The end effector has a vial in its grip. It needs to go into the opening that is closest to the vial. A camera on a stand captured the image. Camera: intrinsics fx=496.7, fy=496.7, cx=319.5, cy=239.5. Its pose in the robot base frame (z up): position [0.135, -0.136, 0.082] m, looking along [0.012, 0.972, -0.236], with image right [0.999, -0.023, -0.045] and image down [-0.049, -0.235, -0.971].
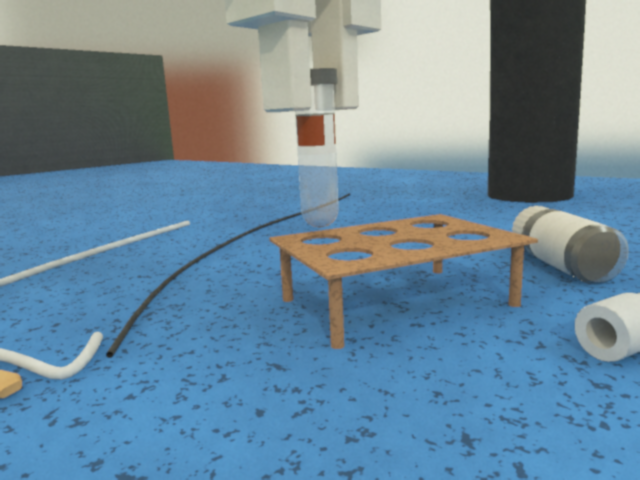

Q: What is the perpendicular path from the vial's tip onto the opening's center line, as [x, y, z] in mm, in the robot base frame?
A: [-0.1, -6.7, 0.0]
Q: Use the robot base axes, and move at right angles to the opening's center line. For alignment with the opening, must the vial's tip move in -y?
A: yes
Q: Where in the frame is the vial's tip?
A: (320, 226)
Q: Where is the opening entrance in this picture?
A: (321, 239)
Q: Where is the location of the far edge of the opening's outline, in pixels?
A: (321, 234)
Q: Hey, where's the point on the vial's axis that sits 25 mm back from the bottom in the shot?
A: (317, 171)
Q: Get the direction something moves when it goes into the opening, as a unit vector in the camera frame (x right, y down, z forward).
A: [0.05, 0.97, 0.24]
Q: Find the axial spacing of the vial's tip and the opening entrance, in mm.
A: 4.3 mm
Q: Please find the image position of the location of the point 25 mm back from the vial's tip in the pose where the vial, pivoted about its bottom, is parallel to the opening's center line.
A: (318, 171)
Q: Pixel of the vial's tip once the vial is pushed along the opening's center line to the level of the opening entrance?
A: (321, 235)
